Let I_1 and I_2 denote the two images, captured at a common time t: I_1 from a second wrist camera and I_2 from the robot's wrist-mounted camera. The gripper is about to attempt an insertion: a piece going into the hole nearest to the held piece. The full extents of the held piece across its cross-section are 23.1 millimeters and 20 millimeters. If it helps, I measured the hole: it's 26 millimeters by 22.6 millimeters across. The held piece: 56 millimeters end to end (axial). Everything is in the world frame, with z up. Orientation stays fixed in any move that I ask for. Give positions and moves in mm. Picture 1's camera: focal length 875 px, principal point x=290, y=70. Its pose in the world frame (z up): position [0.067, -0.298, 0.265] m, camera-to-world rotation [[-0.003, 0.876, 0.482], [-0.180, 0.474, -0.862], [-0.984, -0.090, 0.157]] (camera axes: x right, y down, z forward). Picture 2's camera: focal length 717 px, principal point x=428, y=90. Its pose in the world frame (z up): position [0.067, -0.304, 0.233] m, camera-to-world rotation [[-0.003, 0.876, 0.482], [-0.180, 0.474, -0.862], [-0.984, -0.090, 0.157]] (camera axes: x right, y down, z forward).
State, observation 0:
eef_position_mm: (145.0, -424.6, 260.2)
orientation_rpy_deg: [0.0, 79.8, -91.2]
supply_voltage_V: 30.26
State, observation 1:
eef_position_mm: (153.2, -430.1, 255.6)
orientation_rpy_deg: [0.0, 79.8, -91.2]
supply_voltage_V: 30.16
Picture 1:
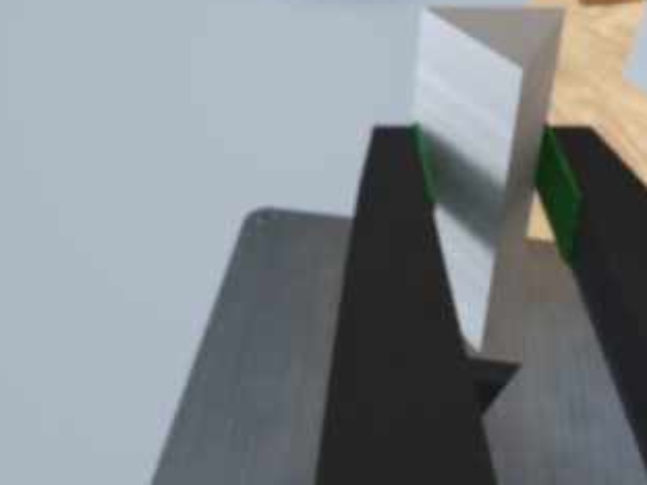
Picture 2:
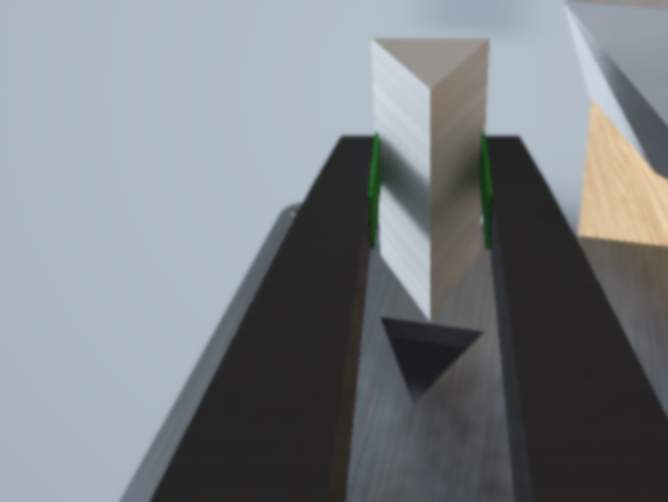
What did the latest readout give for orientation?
[0.0, 79.8, -91.2]
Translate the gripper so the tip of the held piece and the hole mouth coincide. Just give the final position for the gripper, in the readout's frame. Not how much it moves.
(172.1, -425.9, 255.8)
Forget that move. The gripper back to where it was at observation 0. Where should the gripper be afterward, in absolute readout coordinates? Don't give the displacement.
(145.0, -424.6, 260.2)
